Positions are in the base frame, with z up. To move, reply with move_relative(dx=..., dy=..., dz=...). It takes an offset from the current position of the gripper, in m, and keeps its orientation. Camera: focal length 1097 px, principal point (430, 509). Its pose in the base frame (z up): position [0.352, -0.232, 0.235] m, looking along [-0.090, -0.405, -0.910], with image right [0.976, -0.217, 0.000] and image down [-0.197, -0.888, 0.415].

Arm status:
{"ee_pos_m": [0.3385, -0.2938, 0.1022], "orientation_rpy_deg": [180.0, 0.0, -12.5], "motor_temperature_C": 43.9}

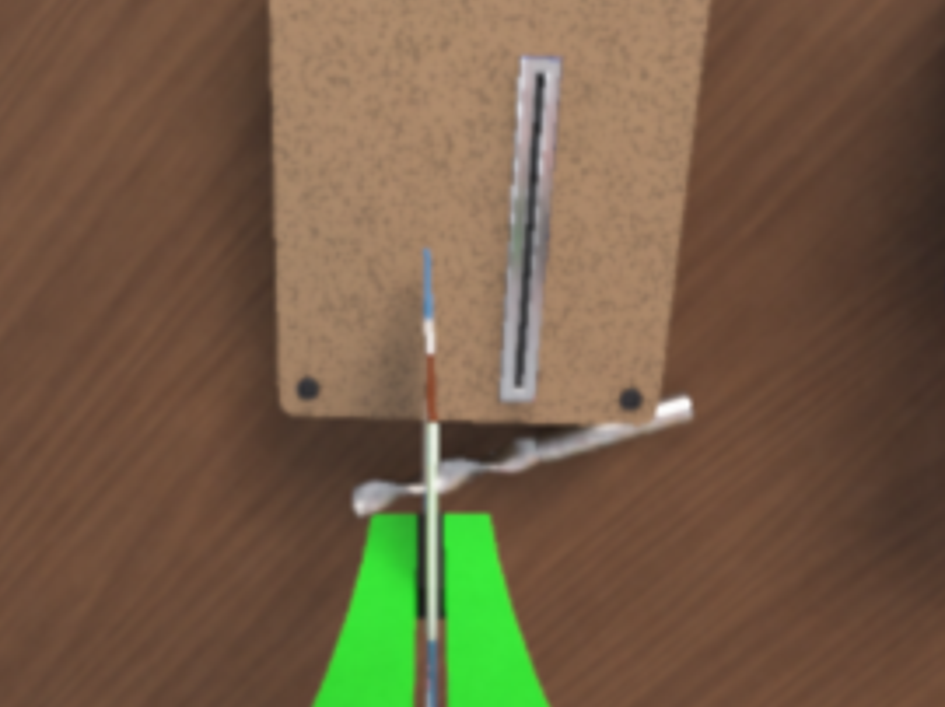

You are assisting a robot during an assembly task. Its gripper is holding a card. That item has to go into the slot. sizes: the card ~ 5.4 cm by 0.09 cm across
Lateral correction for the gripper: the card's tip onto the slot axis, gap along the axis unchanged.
move_relative(dx=0.0236, dy=0.0231, dz=0.0000)
